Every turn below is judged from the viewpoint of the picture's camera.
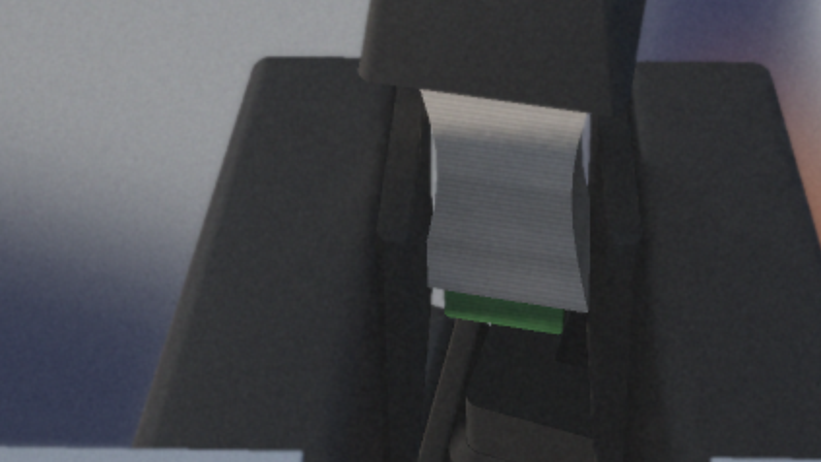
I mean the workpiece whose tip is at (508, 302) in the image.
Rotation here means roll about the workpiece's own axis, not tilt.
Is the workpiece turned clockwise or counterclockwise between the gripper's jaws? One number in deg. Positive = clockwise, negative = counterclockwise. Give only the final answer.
+10
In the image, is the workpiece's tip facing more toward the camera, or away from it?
away
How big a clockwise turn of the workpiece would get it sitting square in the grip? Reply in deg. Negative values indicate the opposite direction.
-10
